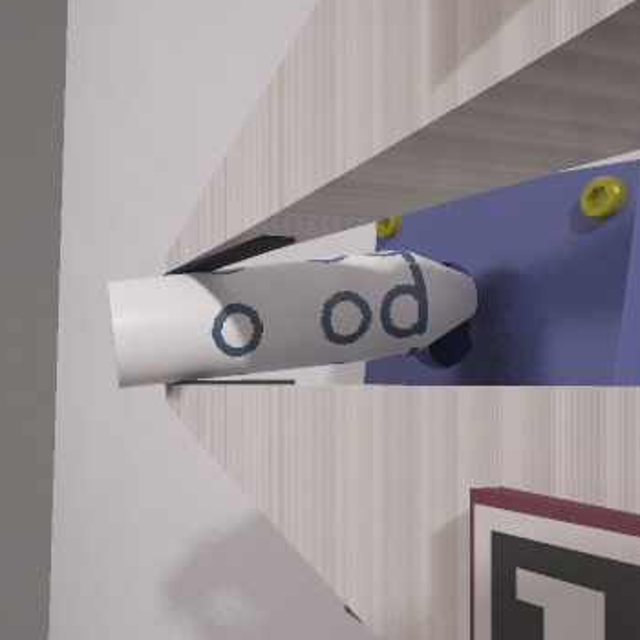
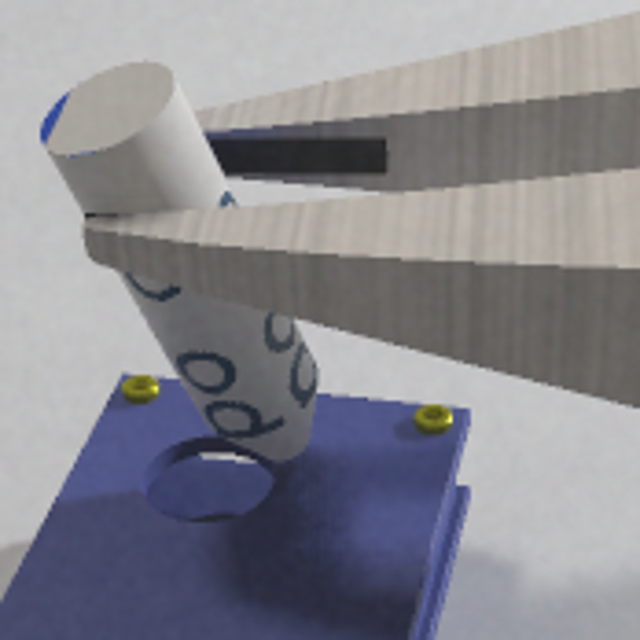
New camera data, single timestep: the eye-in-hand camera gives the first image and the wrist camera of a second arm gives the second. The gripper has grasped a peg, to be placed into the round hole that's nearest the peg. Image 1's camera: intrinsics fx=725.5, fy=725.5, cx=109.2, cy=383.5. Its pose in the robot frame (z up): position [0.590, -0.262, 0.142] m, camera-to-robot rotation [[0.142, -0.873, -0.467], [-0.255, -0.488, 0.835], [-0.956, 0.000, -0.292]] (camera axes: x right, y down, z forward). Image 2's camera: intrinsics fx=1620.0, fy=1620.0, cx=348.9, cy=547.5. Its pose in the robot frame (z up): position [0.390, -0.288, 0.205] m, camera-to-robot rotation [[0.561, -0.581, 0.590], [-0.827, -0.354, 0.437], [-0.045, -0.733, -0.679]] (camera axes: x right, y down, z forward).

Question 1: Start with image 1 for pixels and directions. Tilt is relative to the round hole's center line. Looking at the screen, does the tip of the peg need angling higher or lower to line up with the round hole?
Lower

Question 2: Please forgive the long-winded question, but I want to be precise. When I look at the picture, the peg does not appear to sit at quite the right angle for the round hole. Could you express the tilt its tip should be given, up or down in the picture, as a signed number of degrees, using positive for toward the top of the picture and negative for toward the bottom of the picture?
-8°

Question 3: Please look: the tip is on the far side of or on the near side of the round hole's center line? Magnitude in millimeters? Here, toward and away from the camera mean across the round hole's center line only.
Near side, 13 mm

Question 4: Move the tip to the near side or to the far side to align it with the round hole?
Far side

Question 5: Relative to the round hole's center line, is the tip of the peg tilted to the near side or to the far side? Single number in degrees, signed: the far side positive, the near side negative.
-16
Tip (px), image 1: (466, 296)
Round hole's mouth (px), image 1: (440, 316)
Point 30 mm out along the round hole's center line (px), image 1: (314, 311)
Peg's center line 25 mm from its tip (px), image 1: (334, 310)
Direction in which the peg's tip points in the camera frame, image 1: [0.99, -0.11, 0.01]
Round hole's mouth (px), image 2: (208, 478)
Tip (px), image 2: (287, 443)
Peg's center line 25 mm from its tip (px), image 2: (227, 332)
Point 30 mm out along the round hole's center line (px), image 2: (187, 328)
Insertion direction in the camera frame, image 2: [0.05, 0.73, 0.68]
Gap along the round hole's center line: 6 mm
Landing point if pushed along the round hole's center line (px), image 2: (289, 470)
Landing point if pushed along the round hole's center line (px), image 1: (491, 297)
